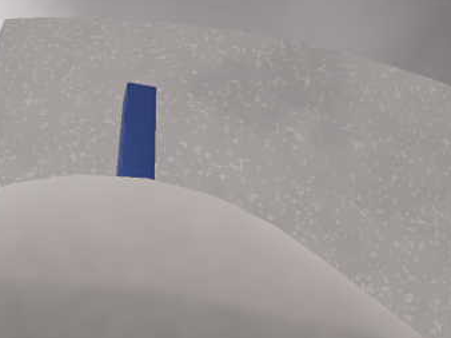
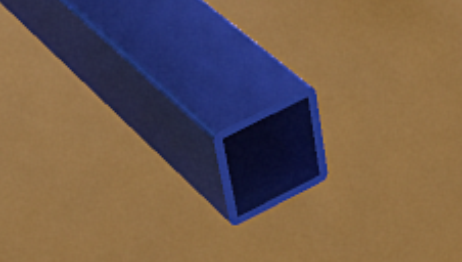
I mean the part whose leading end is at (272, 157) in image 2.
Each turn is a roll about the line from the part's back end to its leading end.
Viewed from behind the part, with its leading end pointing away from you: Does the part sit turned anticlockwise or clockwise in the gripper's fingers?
clockwise

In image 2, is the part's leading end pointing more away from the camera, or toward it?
toward

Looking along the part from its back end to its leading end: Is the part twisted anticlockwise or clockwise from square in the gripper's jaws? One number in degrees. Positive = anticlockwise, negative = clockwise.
-13

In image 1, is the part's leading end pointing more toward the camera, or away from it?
away
